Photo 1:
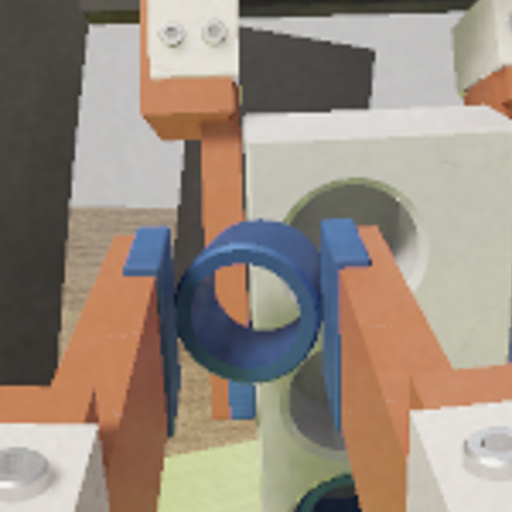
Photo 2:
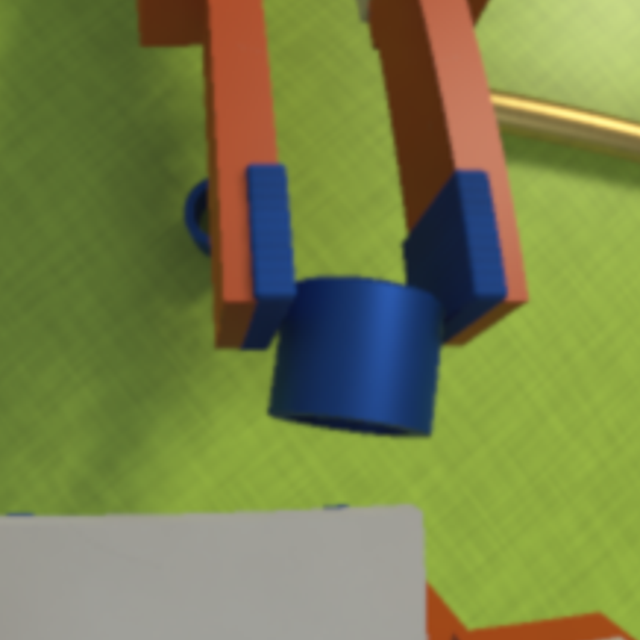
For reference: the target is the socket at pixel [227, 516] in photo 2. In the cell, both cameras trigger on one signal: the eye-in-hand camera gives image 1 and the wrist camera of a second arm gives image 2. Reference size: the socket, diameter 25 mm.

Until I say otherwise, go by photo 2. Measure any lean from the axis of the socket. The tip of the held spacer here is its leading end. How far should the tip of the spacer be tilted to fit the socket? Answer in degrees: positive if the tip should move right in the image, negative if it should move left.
+10.8°

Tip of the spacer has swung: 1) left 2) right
1

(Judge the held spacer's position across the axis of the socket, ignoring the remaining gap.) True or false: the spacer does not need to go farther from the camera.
True

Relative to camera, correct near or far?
Near

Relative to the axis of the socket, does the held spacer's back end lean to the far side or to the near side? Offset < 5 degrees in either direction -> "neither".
neither

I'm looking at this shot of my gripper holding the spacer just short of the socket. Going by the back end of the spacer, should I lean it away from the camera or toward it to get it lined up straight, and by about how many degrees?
Away from the camera, 3.1°
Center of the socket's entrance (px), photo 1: (352, 253)
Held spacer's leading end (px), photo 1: (262, 283)
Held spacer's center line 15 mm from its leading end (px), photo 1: (247, 312)
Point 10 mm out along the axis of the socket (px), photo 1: (360, 272)
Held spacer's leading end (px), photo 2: (349, 426)
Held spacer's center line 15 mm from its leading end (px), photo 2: (362, 316)
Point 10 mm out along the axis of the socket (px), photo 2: (225, 438)
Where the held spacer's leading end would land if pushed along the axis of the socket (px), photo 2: (353, 510)
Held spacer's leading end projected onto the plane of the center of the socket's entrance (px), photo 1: (260, 261)
